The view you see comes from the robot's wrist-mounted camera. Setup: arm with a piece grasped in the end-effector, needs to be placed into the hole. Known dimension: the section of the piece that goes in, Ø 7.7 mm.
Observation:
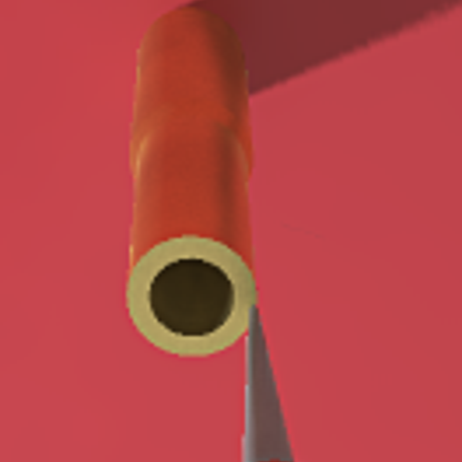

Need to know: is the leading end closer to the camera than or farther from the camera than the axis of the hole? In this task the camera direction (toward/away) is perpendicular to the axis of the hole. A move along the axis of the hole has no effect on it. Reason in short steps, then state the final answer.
Leading end at [253, 309], hole at [192, 298]
Gap along the axis ≈ 1.4 mm
Pushed straight in, it lands at [253, 305]
Its miss has a component of 9.3 px farther from the camera
Scale that way ≈ 5.89 px/mm
Offset = 9.3 / 5.89 = 1.6 mm
Answer: farther

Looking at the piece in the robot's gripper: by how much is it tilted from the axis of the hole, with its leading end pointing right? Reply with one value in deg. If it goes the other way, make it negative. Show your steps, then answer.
Leading end at [253, 309]
30 mm back along its center line: [263, 411]
If it were straight, that would be at [260, 407]
The difference has a component of 2.5 px right
At about 7.17 px/mm, that's 2.5 / 7.17 = 0.3 mm
Its rear end leans asin(0.3 / 30) = 1° that way, so its leading end points left
Answer: -1

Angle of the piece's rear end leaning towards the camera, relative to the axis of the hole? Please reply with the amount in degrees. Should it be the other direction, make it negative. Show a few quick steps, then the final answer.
If it were straight, the piece would be seen about 26° from end-on
It's seen about 28° from end-on
Its rear end leans 28 - 26 = 2° farther from the camera, so its leading end points closer to the camera
Answer: -2

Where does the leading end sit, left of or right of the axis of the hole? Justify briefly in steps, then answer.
Leading end at [253, 309], hole at [192, 298]
Gap along the axis ≈ 1.4 mm
Pushed straight in, it lands at [253, 305]
Its miss has a component of 60.8 px right
Scale that way ≈ 6.41 px/mm
Offset = 60.8 / 6.41 = 9.5 mm
Answer: right

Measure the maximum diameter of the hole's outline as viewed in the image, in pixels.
86

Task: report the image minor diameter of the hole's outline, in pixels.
78
